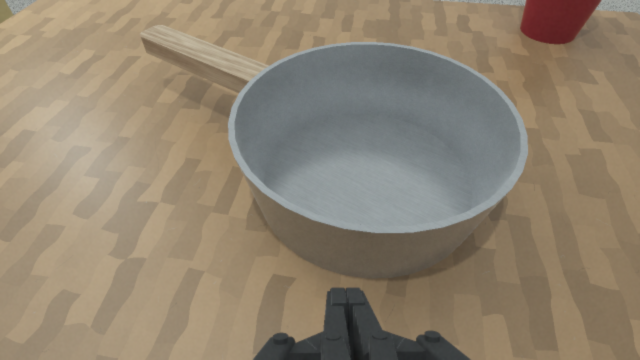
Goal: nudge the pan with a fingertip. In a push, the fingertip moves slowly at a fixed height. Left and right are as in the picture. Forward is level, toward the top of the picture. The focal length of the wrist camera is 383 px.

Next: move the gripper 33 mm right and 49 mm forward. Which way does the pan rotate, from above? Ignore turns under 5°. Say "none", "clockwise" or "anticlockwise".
anticlockwise

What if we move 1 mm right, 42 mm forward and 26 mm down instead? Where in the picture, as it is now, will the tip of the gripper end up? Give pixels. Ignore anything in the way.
(341, 261)

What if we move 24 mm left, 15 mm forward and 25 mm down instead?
(292, 309)

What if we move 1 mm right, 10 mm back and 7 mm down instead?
(349, 348)
